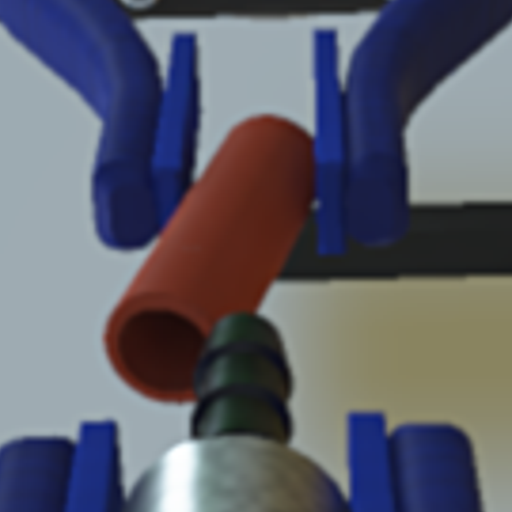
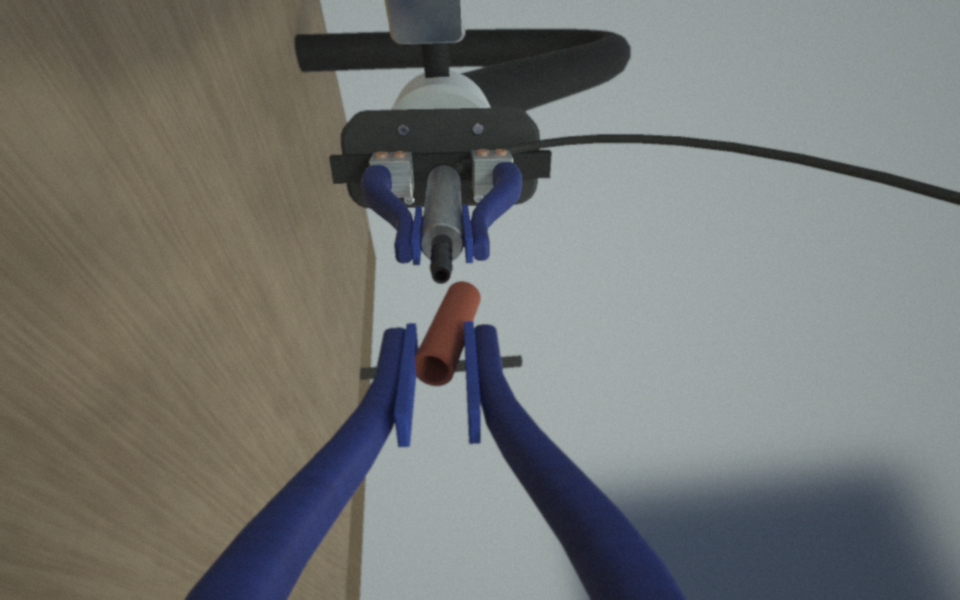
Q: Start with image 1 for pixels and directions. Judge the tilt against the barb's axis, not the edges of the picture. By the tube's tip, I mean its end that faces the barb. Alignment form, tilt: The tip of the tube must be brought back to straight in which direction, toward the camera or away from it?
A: The tip must be brought back 1.6° toward the camera.
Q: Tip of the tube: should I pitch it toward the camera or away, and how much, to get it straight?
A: Toward, 1.6°
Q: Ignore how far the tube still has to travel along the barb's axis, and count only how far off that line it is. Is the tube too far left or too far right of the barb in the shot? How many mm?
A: Left, 5.6 mm
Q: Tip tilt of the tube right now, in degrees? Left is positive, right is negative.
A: +13.4°
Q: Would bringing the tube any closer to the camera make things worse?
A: No
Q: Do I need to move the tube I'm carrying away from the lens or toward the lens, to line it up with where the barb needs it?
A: I need to move it toward the lens.
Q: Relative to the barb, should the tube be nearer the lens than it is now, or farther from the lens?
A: Nearer
